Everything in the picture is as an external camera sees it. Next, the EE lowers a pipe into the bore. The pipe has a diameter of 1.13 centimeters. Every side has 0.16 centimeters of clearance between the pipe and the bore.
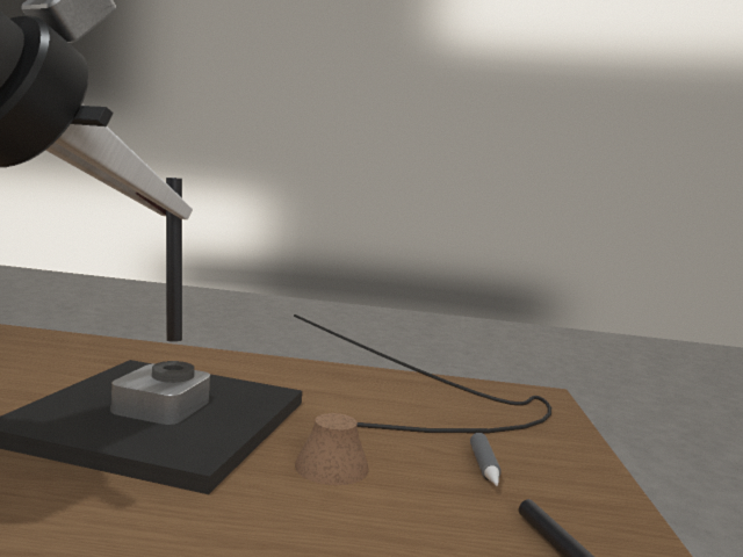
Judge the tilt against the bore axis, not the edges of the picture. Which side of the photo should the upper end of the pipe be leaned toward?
The right.
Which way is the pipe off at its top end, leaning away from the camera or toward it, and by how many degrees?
Away from the camera, 4.2°
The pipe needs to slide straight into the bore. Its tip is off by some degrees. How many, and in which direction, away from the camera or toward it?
4.2 degrees, toward the camera.
